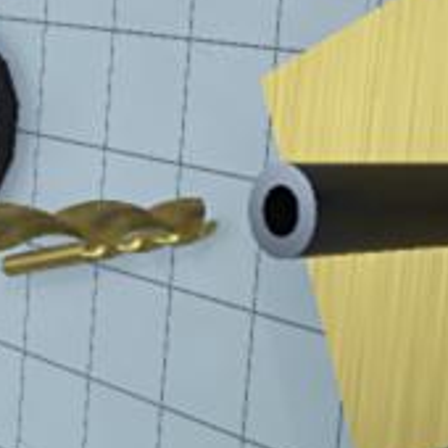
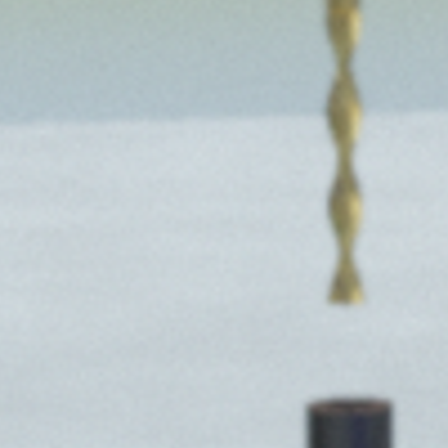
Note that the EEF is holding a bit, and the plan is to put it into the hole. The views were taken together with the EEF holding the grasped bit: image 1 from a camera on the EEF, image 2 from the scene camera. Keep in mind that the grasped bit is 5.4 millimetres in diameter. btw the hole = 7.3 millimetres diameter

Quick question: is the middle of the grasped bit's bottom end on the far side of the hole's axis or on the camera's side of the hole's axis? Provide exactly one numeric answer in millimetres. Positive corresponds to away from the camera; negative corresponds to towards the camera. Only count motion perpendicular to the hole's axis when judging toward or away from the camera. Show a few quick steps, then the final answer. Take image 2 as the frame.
Image 2: leading end at (346, 304), hole at (349, 404)
Image 1: leading end at (198, 218), hole at (280, 211)
Let g be the gap along the axis, d the offset away from image 2's camera, and s the offset to the right in image 2
s ≈ -0.4 mm
In image 2 it looks 14.6 mm out along the axis: 0.98 g + 0.18 d = 14.6
In image 1 it looks 10.5 mm out along the axis: 0.73 g + 0.68 d - 0.07 s = 10.5
Solving: g = 15.0 mm, d = -0.7 mm
Answer: -0.7

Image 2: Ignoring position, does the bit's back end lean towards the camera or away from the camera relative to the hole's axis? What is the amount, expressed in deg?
0°

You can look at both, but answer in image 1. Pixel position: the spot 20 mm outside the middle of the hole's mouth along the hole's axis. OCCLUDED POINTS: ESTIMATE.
(163, 215)

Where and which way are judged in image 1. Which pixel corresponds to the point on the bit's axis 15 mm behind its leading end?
(100, 222)

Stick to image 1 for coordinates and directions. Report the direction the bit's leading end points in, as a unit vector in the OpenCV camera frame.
[0.66, -0.03, 0.75]

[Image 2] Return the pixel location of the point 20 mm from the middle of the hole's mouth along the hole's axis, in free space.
(348, 269)

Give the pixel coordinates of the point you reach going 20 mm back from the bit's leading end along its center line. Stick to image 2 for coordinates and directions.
(344, 167)

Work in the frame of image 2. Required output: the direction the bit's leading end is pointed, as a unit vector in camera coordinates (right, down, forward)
[0.03, 0.96, 0.26]

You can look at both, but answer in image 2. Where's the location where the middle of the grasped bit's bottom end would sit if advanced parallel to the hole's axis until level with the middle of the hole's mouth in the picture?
(347, 405)

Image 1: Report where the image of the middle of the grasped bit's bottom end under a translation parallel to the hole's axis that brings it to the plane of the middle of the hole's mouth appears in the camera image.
(283, 214)
